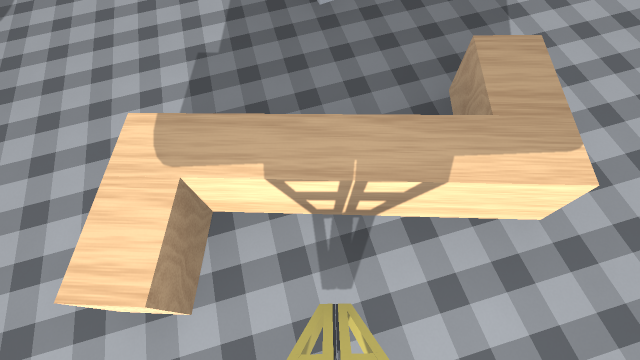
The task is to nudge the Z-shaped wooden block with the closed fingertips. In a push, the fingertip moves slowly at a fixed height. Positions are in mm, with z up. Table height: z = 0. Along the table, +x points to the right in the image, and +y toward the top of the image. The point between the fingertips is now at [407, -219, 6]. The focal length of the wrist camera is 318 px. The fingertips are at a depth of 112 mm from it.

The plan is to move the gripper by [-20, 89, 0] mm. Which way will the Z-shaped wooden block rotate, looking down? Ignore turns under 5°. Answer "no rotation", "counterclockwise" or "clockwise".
clockwise

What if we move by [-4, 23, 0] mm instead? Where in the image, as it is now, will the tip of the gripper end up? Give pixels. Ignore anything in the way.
[324, 245]
